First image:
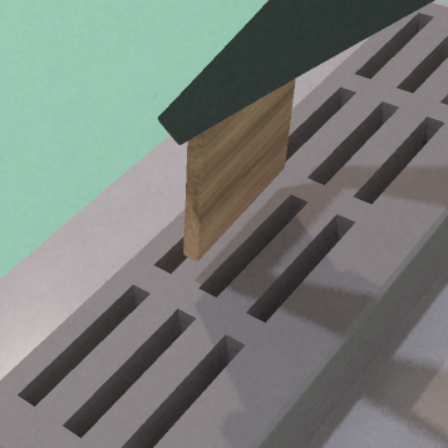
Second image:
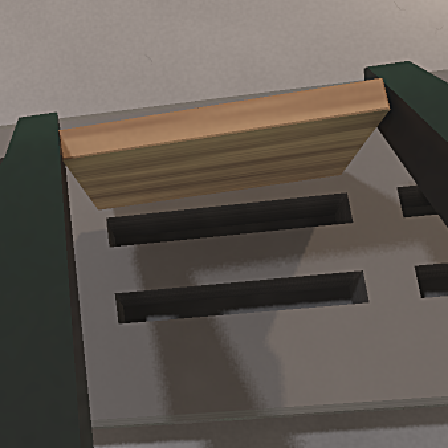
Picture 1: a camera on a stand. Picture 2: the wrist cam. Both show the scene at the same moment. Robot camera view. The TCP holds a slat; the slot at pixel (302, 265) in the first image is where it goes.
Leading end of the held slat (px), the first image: [236, 210]
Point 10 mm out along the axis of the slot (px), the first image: [305, 232]
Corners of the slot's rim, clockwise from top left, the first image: [336, 214], [355, 222], [265, 322], [245, 312]
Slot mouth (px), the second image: [238, 297]
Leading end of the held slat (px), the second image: [214, 181]
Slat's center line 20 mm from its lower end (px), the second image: [215, 158]
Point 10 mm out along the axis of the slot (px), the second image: [240, 289]
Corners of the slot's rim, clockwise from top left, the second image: [114, 293], [362, 270], [369, 302], [118, 324]
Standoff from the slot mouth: 8.8 mm
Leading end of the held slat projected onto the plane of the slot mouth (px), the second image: [214, 194]
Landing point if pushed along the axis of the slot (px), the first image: [236, 238]

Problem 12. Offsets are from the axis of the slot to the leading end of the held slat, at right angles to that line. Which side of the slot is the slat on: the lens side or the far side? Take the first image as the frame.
the far side

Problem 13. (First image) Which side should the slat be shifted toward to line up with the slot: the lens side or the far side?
the lens side

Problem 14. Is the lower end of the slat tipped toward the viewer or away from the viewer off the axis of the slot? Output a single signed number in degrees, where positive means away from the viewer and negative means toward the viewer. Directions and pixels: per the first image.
2

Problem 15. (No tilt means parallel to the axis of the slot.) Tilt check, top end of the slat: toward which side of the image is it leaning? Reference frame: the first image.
Right

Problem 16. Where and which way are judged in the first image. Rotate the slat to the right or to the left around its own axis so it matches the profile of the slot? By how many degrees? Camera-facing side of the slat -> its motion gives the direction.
Left, 2°

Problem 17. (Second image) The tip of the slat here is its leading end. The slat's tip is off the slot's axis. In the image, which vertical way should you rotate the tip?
Down
